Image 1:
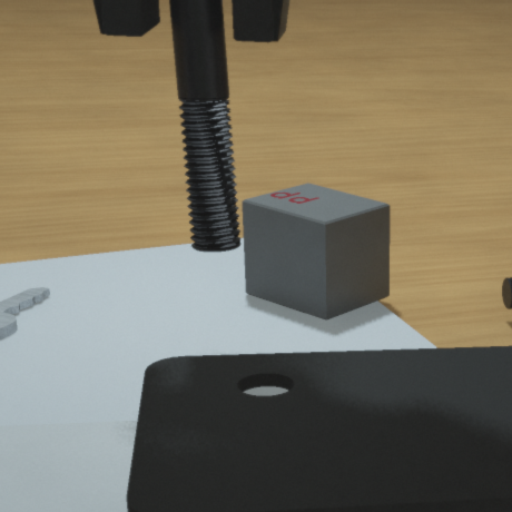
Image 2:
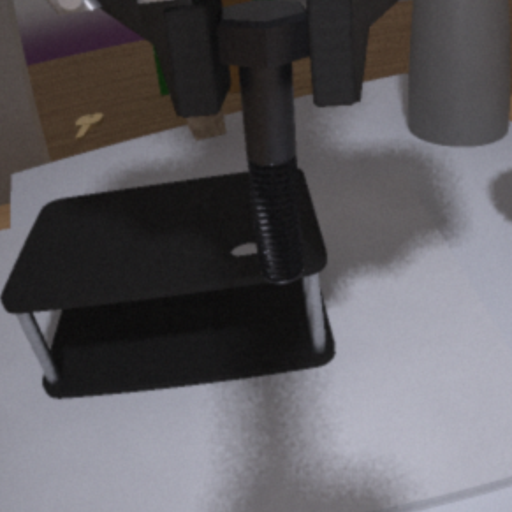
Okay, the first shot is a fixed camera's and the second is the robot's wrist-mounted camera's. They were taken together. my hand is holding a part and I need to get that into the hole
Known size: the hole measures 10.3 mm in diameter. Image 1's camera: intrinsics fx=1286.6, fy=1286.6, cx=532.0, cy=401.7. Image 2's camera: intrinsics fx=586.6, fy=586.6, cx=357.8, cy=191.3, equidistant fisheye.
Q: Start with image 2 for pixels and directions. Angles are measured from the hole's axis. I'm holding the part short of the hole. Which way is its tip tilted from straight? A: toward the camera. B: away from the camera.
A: B
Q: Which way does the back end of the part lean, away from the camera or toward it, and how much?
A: Toward the camera, 4 degrees.
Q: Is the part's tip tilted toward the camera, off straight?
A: No.
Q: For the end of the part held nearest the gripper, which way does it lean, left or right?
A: right
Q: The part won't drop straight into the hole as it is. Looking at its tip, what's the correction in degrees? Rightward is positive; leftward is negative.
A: +2°
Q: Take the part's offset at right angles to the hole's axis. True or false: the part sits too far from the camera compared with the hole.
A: False
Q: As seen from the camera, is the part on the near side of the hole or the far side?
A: near
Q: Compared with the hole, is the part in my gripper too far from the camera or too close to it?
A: It's too close to the camera.
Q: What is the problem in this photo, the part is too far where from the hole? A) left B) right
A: B
